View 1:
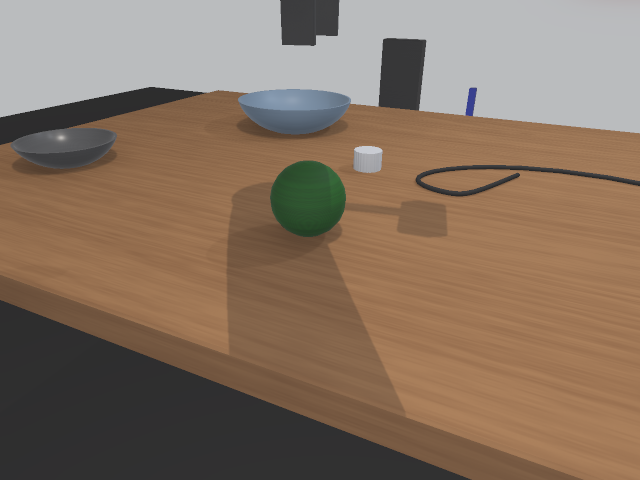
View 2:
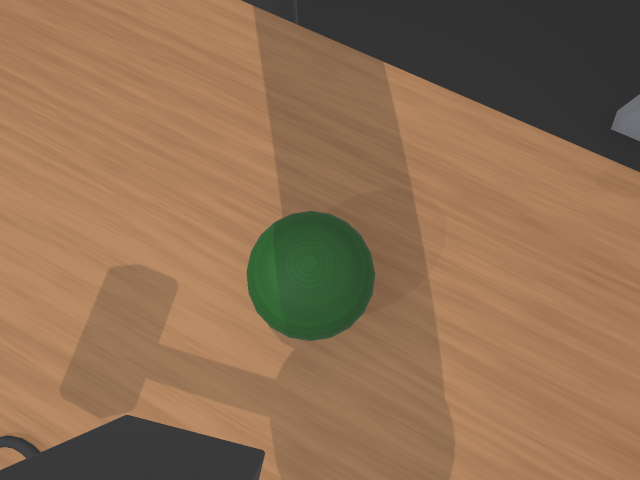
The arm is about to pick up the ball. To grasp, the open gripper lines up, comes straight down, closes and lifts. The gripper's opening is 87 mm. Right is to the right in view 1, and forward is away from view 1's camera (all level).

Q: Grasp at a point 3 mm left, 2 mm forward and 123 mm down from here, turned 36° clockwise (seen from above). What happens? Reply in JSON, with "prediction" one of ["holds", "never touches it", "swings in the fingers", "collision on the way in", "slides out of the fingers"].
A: {"prediction": "holds"}
